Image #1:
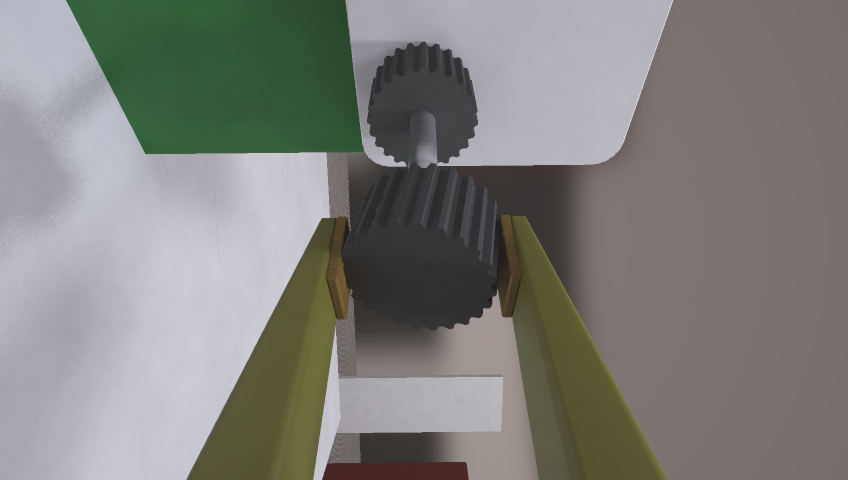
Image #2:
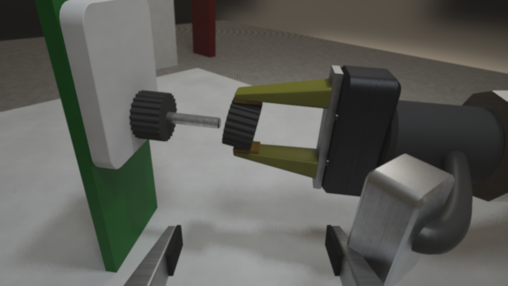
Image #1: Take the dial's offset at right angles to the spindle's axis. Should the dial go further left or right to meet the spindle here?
left
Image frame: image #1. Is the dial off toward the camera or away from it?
away
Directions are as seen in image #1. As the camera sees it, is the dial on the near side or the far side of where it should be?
the far side
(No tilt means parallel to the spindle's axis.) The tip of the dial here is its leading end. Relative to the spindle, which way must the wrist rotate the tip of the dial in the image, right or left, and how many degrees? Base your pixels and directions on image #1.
Left, 10 degrees
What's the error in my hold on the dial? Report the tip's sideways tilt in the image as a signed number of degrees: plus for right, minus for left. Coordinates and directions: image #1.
10°
